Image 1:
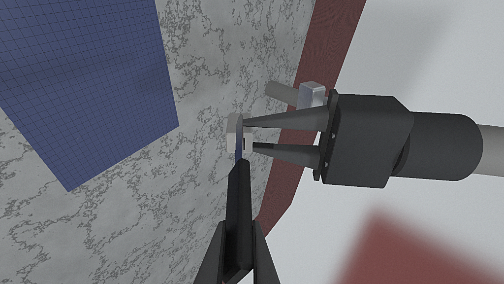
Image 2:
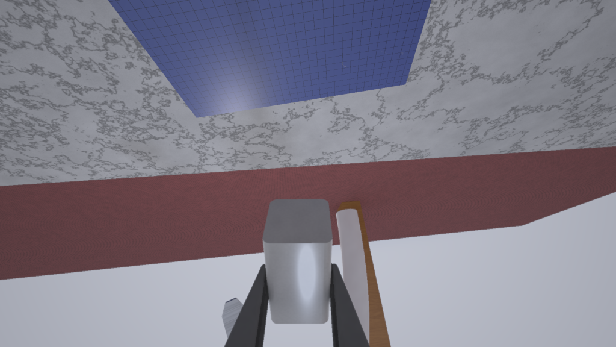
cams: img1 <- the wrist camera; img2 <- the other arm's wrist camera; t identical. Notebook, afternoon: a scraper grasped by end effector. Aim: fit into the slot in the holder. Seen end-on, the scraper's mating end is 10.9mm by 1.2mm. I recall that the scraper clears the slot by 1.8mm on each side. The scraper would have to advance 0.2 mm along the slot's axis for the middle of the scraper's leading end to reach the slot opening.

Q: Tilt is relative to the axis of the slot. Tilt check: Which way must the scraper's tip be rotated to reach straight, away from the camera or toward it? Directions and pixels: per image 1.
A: The tip must be rotated 2° away from the camera.
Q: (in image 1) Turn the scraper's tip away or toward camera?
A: away
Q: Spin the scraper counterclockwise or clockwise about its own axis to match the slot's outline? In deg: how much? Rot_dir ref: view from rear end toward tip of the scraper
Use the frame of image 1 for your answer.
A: 29° counterclockwise
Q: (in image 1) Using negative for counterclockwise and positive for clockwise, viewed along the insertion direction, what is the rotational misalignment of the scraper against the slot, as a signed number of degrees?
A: +29°
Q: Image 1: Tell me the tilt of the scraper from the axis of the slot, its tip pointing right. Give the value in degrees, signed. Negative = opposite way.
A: -1
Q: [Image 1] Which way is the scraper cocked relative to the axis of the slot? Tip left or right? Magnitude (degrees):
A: 1° left
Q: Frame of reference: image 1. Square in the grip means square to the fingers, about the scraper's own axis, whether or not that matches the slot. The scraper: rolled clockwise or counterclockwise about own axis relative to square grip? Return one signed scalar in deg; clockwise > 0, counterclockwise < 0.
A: 29
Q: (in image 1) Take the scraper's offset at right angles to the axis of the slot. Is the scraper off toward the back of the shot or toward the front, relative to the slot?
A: Toward the front
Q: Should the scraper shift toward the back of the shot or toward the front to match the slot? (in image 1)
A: Toward the back
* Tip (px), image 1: (239, 115)
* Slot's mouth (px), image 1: (242, 143)
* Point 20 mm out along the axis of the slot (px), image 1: (242, 155)
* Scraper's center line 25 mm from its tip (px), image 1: (239, 130)
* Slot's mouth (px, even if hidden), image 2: (301, 304)
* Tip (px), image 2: (230, 300)
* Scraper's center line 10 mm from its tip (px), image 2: (234, 314)
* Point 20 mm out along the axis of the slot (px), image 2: (301, 332)
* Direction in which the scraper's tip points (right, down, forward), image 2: [-0.04, -0.89, -0.45]
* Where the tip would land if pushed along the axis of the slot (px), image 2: (230, 299)
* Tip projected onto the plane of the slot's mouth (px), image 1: (239, 115)
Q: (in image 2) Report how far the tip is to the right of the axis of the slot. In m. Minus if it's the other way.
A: -0.031
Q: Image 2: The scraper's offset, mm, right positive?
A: -31 mm
